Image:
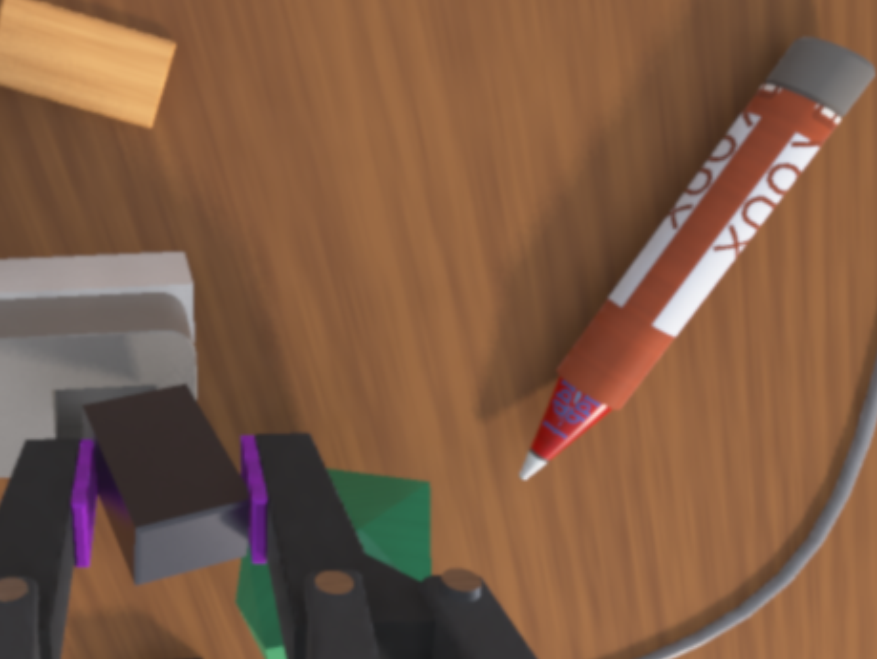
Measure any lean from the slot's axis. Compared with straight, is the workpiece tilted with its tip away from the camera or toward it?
It's tilted with its tip toward the camera.
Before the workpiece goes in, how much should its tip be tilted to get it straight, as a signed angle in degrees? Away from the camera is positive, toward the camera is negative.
+13°
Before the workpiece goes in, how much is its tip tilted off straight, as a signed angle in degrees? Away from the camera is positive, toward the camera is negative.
-13°
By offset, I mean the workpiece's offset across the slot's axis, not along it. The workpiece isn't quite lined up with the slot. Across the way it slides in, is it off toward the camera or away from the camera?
toward
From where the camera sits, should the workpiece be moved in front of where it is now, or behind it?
behind
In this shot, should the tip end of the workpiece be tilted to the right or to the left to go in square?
It should be tilted to the right.
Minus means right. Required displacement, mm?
4.9 mm
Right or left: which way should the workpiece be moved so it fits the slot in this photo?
left
